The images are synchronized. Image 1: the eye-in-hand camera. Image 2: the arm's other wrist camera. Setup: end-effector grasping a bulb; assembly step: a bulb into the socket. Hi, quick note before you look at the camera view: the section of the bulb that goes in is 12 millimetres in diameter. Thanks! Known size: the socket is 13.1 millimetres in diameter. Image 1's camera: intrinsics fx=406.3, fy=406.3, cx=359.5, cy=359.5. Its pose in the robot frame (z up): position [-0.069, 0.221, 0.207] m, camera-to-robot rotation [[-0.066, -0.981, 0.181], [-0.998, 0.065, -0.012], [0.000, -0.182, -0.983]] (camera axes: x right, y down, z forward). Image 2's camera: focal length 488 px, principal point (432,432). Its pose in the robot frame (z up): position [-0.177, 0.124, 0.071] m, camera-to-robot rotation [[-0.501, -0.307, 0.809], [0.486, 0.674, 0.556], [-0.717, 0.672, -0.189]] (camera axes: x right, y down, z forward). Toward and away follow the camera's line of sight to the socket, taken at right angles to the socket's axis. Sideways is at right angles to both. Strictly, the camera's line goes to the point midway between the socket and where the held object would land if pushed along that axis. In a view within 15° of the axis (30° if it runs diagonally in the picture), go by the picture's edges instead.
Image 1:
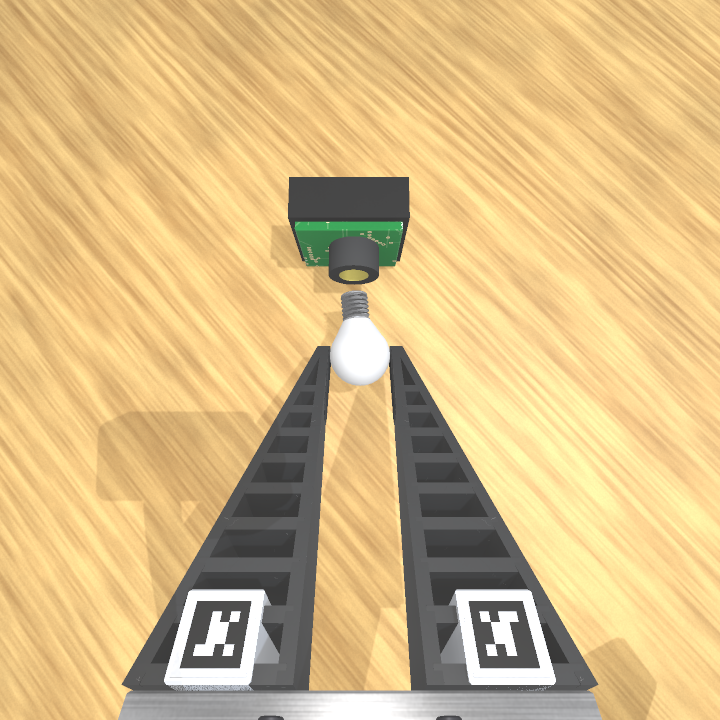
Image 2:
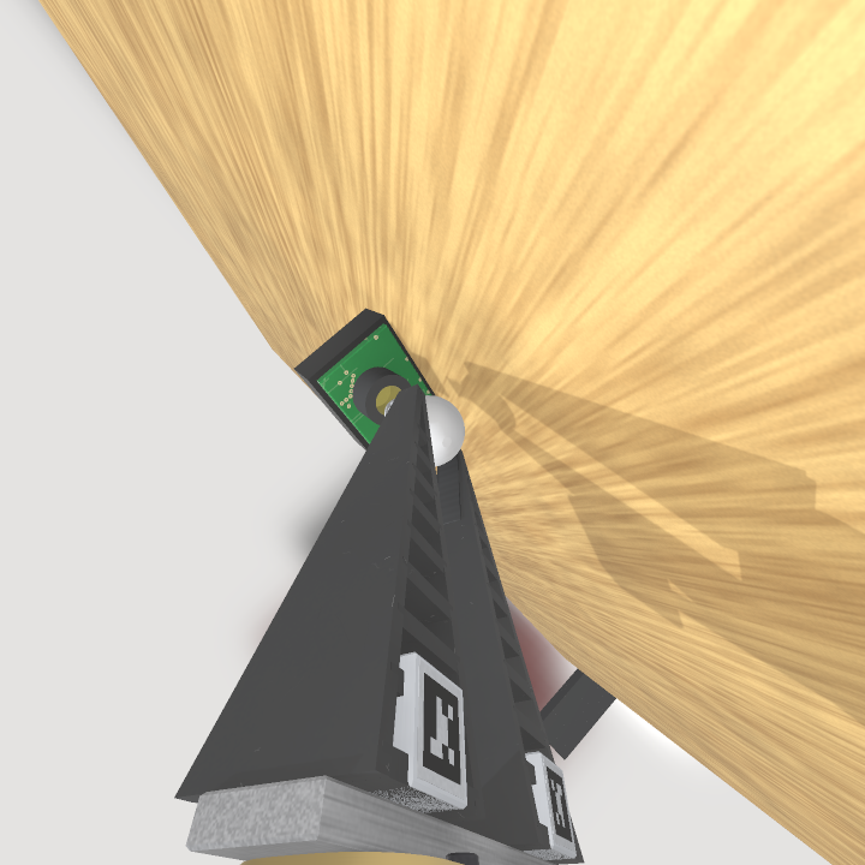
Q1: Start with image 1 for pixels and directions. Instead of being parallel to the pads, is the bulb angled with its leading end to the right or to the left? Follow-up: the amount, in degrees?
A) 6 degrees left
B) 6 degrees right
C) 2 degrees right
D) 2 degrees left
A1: A
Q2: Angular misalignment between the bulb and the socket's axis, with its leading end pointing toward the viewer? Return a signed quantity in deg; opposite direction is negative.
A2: -1
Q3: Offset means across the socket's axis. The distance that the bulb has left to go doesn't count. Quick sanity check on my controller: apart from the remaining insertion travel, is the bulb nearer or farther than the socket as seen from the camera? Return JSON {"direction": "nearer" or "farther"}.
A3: {"direction": "nearer"}
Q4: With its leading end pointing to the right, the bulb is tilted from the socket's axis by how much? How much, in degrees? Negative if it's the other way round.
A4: -6
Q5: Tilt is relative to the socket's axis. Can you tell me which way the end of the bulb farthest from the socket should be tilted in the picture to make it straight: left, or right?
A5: Left
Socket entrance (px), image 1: (353,275)
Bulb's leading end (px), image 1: (353,295)
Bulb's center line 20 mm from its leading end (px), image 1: (358,339)
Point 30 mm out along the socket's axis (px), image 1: (353,341)
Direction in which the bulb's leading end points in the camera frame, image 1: [-0.10, -0.98, 0.19]
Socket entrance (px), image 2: (390,400)
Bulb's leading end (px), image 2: (397,411)
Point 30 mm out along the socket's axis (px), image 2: (427,425)
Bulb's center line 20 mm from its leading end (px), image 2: (420,425)
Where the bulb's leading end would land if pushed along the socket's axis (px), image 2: (385,404)
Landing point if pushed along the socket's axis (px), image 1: (353,273)
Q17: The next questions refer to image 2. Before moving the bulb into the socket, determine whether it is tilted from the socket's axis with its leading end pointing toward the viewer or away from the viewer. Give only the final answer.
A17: Away
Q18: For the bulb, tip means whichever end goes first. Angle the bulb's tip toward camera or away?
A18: toward
